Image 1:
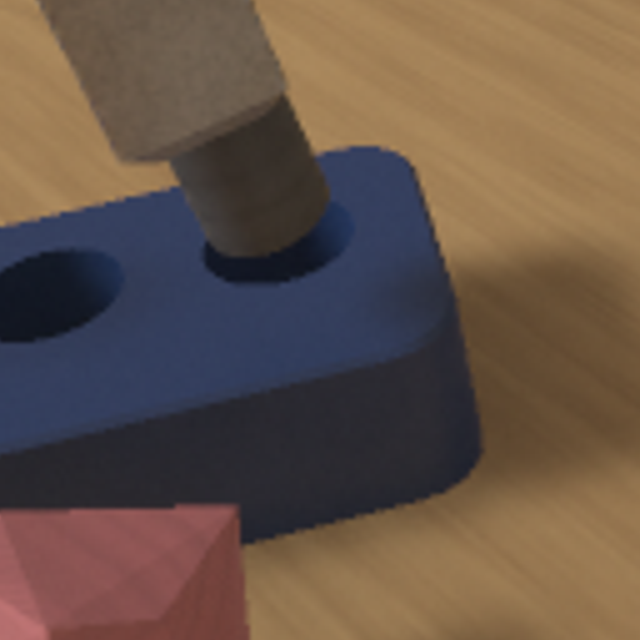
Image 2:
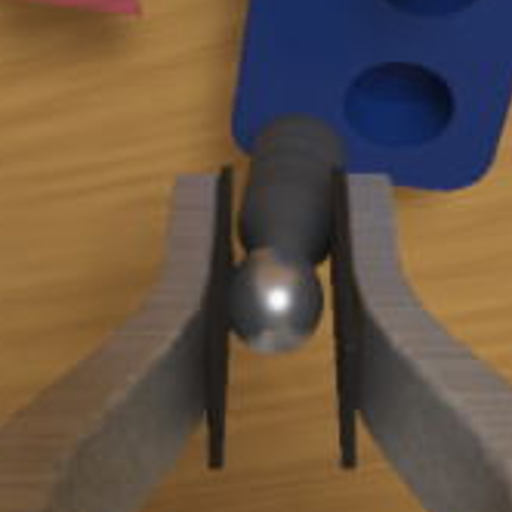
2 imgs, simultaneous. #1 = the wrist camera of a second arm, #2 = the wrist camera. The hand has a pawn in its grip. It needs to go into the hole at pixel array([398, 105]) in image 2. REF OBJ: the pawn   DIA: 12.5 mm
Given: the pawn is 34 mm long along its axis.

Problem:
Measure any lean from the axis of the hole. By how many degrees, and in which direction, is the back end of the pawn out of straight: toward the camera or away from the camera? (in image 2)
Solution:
10°, toward the camera
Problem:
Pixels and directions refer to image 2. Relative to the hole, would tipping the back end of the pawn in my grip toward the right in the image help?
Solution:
Yes
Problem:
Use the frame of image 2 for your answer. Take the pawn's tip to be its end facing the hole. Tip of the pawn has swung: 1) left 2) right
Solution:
2
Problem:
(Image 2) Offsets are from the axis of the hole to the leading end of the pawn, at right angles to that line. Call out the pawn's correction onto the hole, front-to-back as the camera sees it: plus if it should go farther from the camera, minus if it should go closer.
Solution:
+1.9 mm
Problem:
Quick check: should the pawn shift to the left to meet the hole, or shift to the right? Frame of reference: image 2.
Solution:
It should shift to the right.
